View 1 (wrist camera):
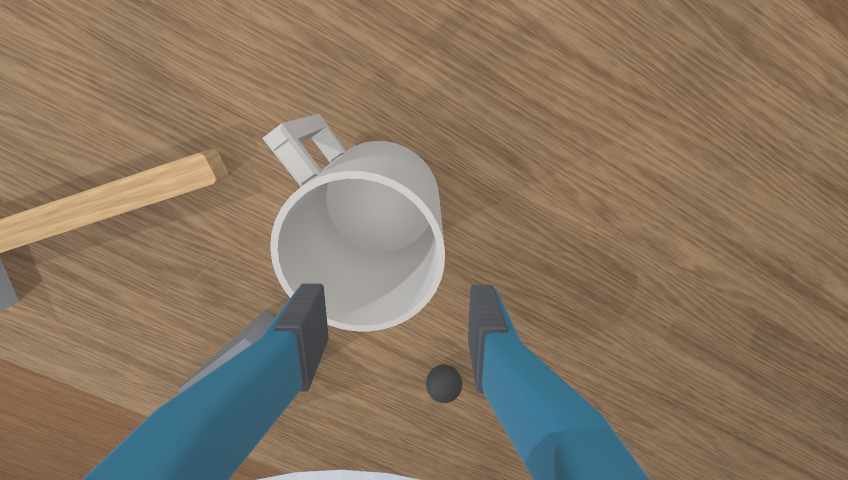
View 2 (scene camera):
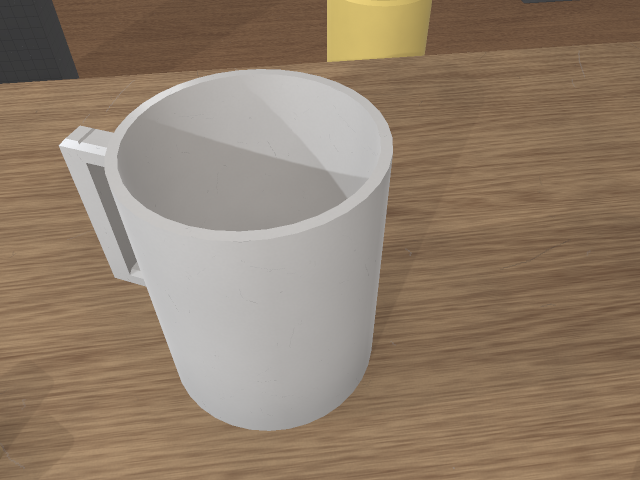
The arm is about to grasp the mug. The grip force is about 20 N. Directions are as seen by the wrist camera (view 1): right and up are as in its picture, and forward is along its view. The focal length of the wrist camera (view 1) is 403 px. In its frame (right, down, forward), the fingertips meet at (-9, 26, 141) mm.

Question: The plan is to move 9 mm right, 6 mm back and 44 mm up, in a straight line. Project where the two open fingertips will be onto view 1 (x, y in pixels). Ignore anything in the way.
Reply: (348, 183) and (497, 184)

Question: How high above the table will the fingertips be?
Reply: 147 mm

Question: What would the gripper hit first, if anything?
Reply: Nothing
